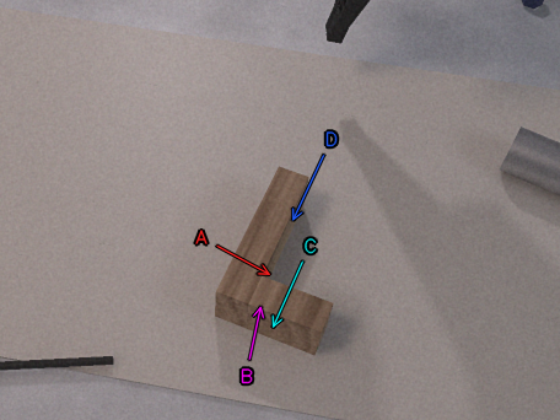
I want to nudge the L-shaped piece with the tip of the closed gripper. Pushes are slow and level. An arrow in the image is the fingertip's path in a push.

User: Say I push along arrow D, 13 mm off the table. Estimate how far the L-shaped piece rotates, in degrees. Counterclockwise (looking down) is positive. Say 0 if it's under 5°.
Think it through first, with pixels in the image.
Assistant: The push goes from [323, 155] to [293, 219].
In the image, it goes mostly down.
The center of mass is at [270, 266].
The push's line passes through the center of mass.
Pushing down, through the center of mass, slides it with almost no turn.
Answer: 0
